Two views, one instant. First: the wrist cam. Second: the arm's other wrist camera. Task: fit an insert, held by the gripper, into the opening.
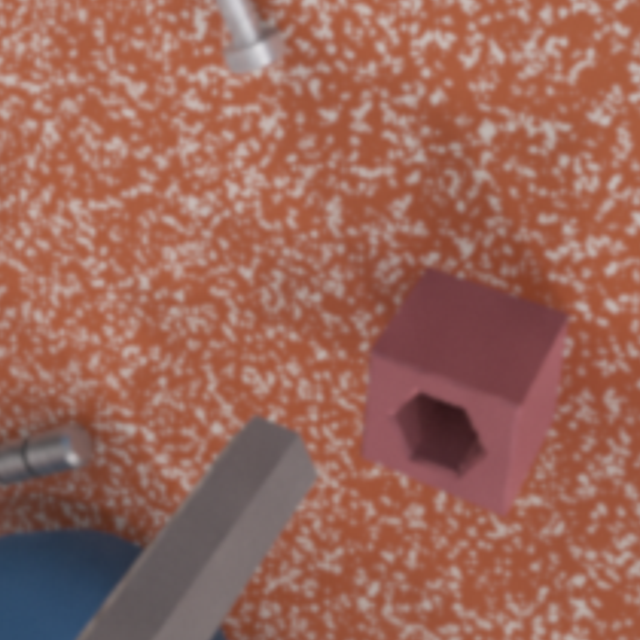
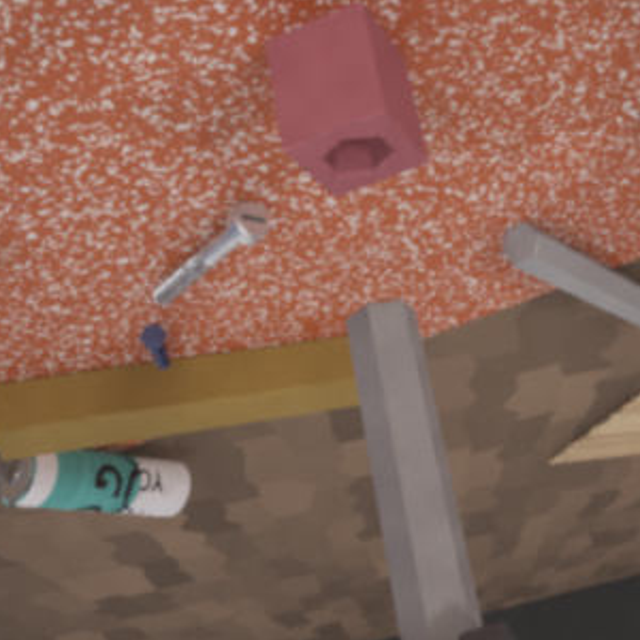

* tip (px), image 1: [276, 454]
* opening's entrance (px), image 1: [436, 434]
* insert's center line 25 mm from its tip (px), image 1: [162, 612]
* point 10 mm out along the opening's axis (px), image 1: [404, 488]
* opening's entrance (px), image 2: [359, 157]
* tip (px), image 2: [380, 312]
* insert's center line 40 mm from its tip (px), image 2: [439, 620]
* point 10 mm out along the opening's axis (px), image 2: [371, 219]
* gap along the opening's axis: 18 mm
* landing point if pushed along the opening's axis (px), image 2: [358, 201]
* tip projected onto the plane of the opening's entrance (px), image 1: [343, 360]
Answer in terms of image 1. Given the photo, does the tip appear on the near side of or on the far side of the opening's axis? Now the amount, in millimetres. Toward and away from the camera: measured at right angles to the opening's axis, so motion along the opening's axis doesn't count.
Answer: near side, 1 mm
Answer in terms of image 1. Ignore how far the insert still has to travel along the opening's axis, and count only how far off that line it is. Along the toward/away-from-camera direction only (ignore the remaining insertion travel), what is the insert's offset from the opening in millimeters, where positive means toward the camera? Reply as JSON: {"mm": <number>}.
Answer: {"mm": 1}
